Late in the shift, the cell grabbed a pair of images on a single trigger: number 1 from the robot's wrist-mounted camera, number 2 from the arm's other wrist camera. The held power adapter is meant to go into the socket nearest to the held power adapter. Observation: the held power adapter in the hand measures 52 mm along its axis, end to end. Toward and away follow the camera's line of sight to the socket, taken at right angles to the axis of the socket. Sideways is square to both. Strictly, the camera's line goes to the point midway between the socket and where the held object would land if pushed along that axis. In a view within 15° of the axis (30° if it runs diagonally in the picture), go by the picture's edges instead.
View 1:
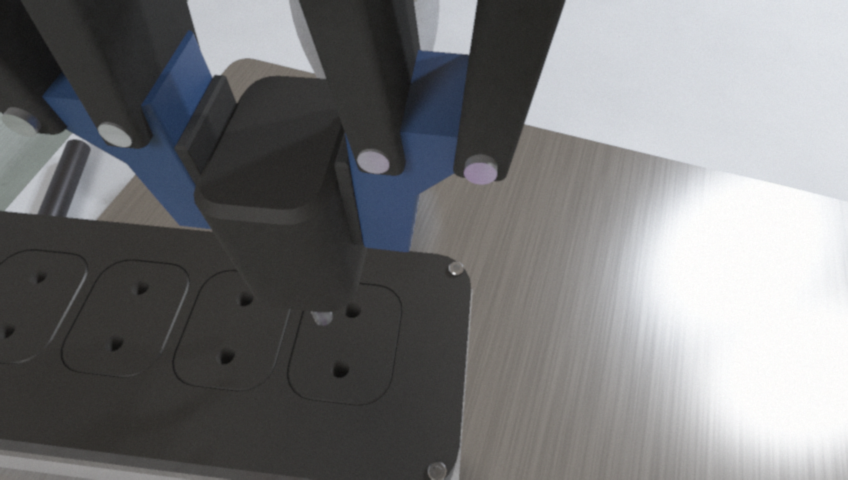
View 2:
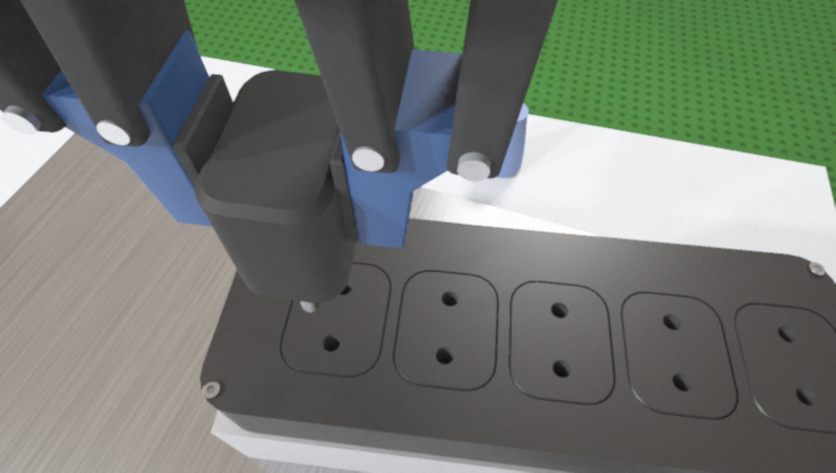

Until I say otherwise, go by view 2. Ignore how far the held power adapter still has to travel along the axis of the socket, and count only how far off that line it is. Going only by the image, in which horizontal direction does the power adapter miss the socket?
Leftward

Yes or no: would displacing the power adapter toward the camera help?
No

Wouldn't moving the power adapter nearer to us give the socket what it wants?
No

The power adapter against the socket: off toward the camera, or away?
toward the camera

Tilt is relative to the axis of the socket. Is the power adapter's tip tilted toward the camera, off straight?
No.

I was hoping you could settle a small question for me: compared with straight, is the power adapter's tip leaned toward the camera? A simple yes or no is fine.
No
